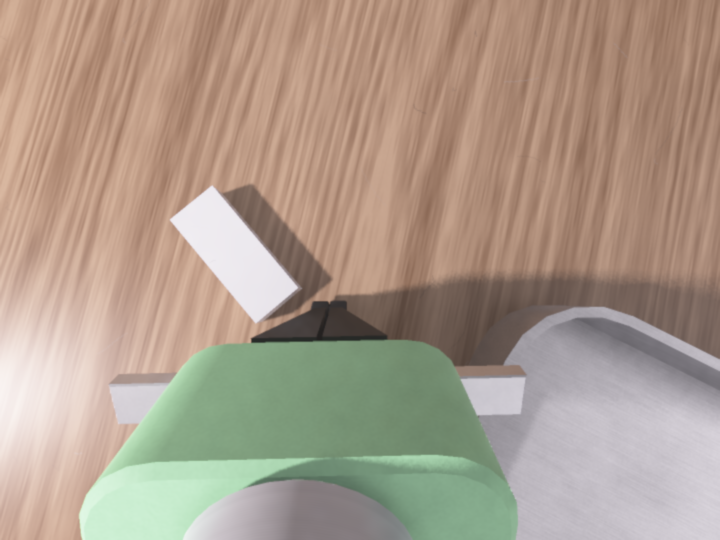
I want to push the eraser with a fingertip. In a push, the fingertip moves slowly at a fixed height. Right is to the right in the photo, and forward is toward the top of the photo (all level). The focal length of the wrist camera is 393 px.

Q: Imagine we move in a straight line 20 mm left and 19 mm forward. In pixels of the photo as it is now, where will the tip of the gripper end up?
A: (281, 272)

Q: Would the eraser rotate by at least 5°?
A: Yes

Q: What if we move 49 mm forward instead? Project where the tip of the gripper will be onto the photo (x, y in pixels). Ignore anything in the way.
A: (330, 199)
